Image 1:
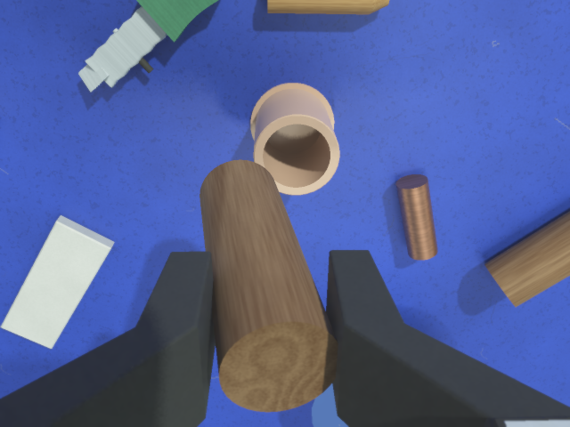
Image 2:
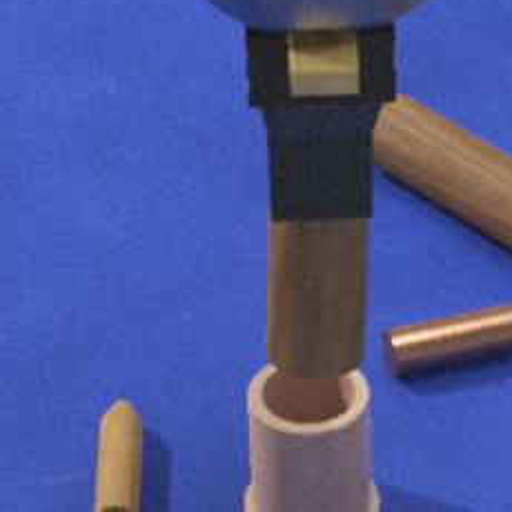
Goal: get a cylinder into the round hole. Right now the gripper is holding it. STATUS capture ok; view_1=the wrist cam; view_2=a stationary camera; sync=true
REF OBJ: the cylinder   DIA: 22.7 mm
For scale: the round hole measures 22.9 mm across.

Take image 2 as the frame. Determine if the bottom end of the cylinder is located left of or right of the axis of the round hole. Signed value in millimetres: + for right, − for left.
2

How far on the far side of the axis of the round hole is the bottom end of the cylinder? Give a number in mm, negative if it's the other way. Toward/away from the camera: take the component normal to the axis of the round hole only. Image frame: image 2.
-18

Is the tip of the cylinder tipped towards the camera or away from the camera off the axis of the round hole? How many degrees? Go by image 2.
9° towards

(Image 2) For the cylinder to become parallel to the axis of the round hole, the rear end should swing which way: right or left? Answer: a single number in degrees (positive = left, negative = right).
3

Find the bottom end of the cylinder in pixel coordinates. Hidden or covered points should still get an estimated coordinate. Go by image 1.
(238, 195)

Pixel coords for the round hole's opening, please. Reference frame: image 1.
(296, 156)

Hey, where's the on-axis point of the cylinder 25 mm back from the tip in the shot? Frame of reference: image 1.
(250, 241)

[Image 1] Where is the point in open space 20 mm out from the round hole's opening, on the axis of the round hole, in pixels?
(299, 180)

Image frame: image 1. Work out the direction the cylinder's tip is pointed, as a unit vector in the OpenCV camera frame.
[-0.19, -0.50, 0.85]

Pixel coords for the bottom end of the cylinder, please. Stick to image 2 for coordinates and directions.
(315, 353)

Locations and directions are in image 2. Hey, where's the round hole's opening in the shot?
(308, 392)

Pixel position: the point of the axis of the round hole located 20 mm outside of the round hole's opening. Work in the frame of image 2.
(306, 326)

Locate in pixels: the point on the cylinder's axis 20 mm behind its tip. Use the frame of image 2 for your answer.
(317, 275)

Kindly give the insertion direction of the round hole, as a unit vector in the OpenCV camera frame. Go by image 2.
[0.03, 0.87, 0.49]

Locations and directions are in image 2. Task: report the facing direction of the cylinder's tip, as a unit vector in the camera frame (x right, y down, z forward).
[-0.02, 0.94, 0.34]

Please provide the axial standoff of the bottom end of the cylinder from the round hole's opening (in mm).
27

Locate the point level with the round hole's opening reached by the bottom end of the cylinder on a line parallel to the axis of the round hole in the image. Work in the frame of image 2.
(318, 443)

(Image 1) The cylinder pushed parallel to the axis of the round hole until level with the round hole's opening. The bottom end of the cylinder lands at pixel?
(242, 161)

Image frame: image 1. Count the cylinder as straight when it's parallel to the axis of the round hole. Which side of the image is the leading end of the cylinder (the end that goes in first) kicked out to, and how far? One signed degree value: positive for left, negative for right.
9°

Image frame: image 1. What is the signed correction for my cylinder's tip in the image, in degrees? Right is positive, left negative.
9°

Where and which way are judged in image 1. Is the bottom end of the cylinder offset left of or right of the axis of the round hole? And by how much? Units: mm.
18 mm left
